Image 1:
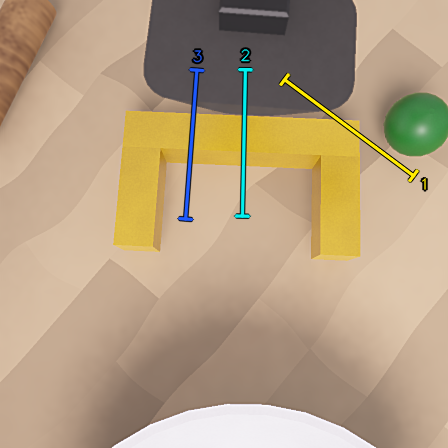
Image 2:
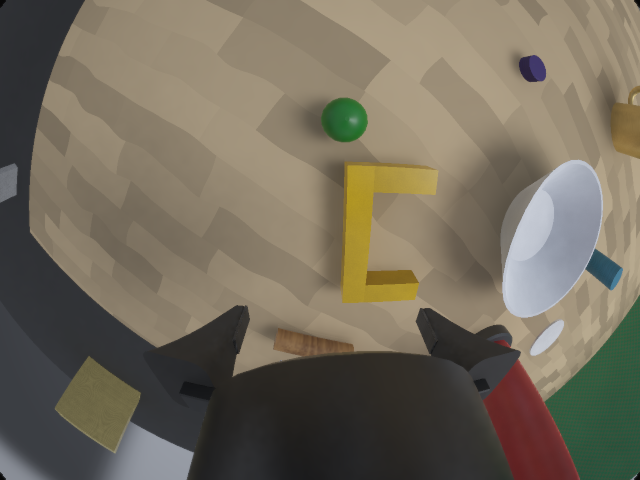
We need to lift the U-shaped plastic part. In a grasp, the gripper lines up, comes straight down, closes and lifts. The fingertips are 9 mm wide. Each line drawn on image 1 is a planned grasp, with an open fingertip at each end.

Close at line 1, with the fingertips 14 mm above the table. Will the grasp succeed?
No
